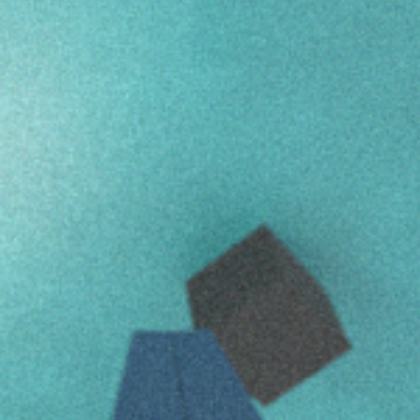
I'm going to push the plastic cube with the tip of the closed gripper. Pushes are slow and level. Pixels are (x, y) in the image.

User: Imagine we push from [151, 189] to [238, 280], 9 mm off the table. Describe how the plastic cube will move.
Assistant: It slides along with almost no turn.
